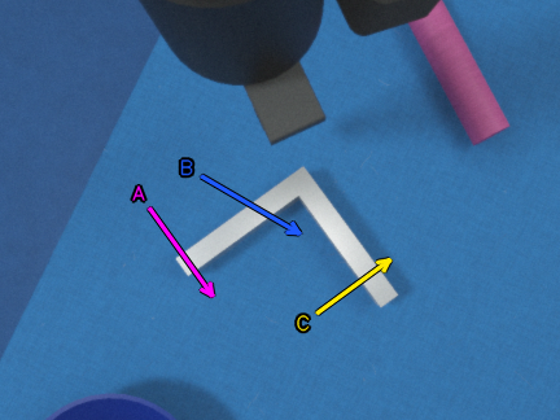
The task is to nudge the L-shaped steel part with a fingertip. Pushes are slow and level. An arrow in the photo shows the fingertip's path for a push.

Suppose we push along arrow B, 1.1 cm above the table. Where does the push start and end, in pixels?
From (202, 176) to (298, 232)

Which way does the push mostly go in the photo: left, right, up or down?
right

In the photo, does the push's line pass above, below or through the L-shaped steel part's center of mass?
Through it

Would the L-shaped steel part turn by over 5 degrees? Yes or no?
No
